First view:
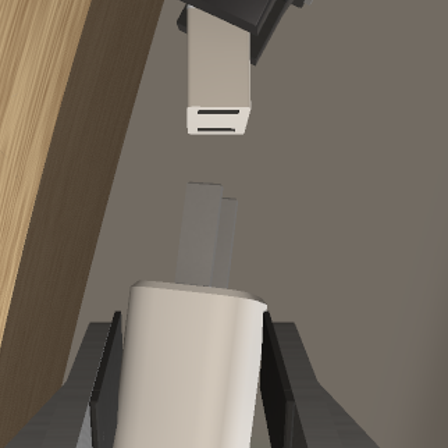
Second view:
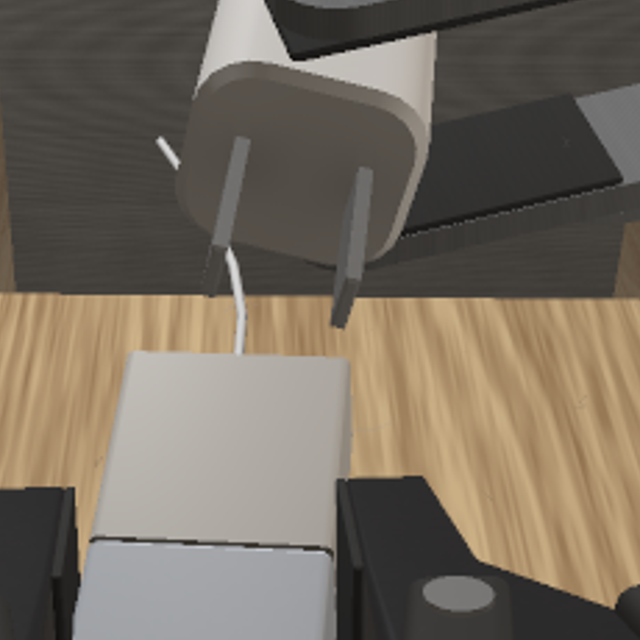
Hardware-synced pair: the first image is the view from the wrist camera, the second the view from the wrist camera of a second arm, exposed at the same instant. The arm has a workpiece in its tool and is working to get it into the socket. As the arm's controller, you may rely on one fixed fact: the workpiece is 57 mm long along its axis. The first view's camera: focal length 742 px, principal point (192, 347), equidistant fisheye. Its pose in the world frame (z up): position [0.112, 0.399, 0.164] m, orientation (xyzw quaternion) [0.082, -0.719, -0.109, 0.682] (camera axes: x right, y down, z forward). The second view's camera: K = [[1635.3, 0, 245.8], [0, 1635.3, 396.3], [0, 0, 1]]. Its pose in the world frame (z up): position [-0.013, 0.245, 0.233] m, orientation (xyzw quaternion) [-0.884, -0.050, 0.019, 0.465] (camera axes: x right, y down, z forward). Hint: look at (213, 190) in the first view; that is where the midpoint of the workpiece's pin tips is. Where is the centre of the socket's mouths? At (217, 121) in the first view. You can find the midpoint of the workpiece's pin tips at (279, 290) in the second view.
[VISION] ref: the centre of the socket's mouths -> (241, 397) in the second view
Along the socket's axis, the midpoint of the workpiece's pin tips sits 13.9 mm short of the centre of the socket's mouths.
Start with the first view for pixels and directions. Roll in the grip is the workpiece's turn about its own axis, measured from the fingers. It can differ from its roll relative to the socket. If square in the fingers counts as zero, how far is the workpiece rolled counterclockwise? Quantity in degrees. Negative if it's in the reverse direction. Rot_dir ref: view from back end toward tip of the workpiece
15.4
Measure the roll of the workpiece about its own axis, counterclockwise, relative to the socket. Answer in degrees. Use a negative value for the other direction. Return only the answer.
15.4
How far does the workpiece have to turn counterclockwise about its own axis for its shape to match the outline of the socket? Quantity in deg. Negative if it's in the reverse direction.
-15.4
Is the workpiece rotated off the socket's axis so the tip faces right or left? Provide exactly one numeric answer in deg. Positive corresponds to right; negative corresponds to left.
6.9
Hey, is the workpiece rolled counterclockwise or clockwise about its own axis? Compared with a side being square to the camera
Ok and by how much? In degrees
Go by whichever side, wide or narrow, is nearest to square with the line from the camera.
counterclockwise, 15.0°
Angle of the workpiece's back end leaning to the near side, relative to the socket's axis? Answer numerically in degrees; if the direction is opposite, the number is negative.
0.5
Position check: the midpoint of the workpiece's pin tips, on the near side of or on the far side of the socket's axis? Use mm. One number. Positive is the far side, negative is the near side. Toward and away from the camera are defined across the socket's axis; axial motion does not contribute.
-2
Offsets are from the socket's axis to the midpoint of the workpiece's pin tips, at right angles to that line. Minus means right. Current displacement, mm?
1 mm
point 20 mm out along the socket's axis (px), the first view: (217, 224)
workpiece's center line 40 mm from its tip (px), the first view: (187, 406)
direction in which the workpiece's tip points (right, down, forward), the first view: [0.12, -0.99, -0.03]
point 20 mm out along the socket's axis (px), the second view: (264, 237)
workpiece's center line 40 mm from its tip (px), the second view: (316, 63)
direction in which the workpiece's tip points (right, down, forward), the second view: [-0.12, 0.68, -0.72]
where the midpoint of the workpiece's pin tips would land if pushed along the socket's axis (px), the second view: (264, 403)
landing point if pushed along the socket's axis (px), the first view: (213, 118)
